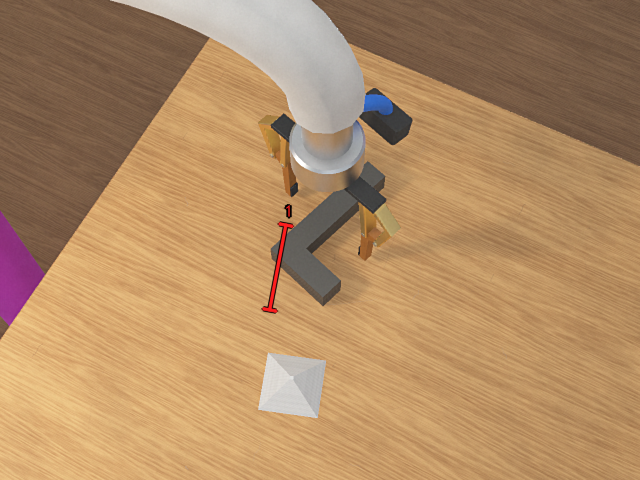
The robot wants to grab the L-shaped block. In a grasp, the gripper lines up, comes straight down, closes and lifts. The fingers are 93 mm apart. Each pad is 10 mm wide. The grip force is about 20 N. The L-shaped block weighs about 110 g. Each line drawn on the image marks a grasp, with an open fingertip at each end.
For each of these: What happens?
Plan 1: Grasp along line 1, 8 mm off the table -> It slips out as the fingers close.
